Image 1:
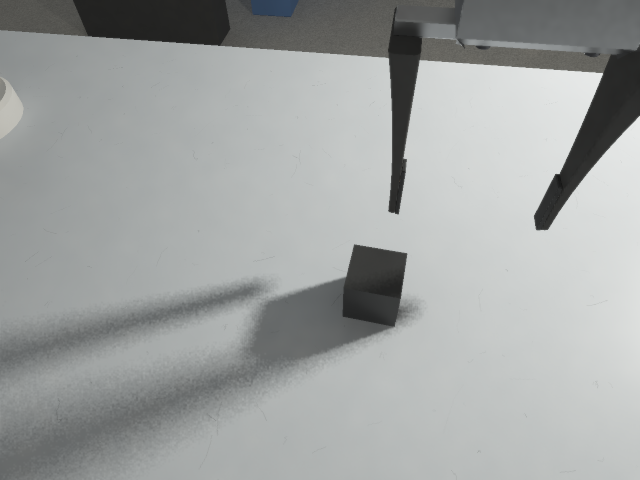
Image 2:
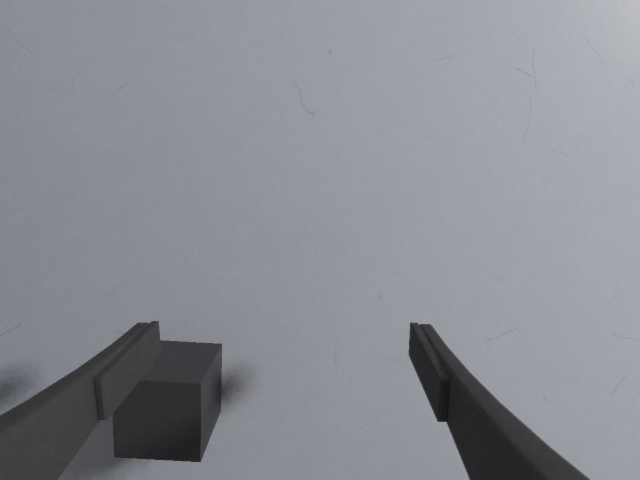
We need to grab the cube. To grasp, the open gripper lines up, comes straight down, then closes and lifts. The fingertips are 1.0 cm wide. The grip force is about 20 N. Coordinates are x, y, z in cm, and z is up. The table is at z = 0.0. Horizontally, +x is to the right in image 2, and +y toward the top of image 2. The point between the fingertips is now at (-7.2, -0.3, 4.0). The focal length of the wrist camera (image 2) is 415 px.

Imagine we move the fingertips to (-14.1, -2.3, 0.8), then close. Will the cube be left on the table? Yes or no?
Yes

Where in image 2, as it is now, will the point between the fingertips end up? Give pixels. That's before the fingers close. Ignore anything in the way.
(102, 351)

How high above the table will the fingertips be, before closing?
0.8 cm

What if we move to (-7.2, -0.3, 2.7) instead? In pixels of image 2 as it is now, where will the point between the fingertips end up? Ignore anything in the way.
(288, 320)

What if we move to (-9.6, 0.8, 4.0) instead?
(198, 299)
